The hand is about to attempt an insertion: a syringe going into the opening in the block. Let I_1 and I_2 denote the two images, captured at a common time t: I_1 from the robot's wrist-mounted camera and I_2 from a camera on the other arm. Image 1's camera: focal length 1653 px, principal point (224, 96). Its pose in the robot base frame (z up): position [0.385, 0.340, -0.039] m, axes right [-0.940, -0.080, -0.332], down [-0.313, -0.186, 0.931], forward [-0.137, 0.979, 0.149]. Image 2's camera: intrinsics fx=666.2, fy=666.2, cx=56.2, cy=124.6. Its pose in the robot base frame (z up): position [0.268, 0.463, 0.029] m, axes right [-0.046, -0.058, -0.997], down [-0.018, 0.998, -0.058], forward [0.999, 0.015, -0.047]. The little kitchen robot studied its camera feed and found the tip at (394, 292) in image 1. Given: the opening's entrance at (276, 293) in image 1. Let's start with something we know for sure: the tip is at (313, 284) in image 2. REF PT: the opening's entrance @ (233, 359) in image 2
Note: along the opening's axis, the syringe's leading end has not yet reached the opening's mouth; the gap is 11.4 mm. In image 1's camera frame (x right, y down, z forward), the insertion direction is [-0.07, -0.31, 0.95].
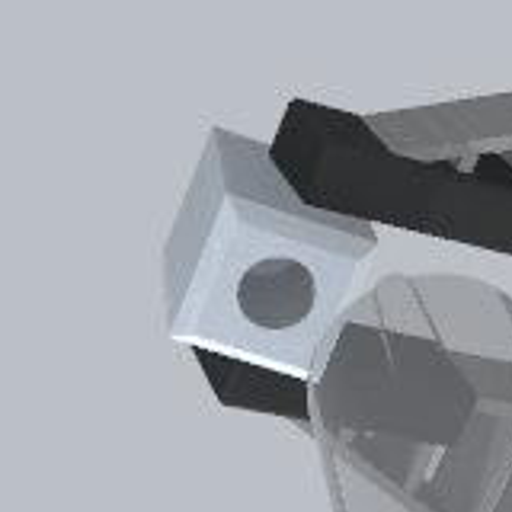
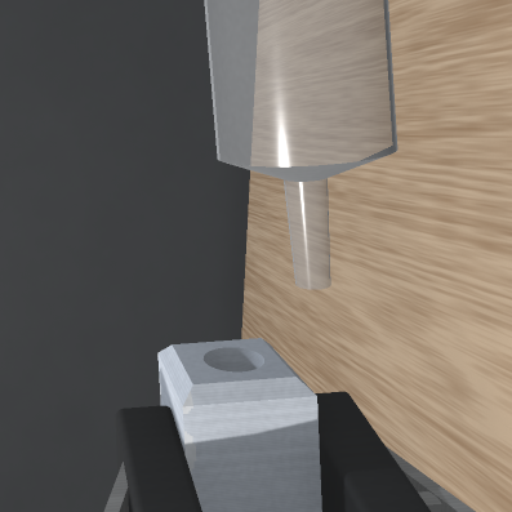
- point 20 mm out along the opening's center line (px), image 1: (301, 392)
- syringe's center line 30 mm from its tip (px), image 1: (464, 482)
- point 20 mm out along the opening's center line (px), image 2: (226, 206)
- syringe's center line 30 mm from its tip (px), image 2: (294, 31)
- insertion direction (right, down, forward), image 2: [0.06, 1.00, 0.06]
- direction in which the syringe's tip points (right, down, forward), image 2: [0.10, 0.99, 0.07]
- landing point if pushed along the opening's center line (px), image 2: (317, 377)
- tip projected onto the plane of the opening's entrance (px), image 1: (373, 242)
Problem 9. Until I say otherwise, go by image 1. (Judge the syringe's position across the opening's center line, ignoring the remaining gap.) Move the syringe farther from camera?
Yes
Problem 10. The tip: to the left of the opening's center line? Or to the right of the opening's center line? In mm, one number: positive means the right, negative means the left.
10.4
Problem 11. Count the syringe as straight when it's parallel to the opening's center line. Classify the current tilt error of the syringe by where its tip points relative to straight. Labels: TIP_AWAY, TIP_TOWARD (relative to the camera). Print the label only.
TIP_TOWARD
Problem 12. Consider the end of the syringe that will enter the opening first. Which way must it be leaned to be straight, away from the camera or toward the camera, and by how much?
Away from the camera, 2°
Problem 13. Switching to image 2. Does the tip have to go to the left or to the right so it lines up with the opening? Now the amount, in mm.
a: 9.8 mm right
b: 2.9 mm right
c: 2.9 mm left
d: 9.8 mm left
d
